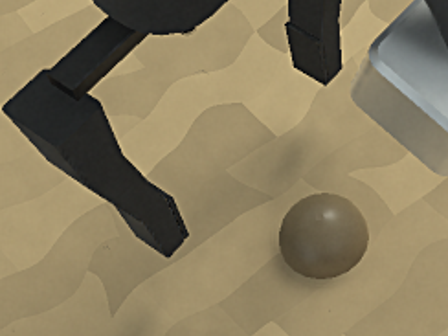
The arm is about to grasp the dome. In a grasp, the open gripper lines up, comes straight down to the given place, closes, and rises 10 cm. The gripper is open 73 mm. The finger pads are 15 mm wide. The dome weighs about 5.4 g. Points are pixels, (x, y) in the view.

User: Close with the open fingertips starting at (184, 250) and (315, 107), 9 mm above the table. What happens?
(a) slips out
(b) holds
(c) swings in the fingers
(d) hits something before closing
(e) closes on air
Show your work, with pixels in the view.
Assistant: Way in: clear.
Between the pads: nothing. They close 13 mm to the side of it.
Answer: e
